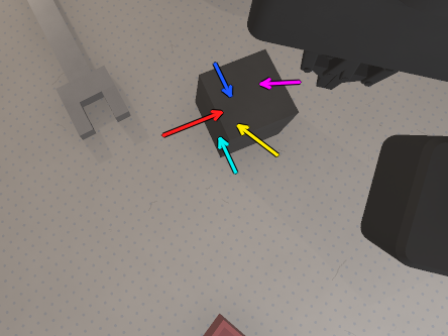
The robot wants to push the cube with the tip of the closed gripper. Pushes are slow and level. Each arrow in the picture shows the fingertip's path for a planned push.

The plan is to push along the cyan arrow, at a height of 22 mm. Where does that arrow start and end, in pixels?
From (235, 172) to (220, 138)

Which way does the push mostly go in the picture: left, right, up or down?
up

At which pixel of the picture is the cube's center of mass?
(241, 106)

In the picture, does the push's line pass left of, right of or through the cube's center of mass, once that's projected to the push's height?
Left of it

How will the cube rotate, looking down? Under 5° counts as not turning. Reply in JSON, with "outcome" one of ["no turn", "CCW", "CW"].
{"outcome": "CW"}
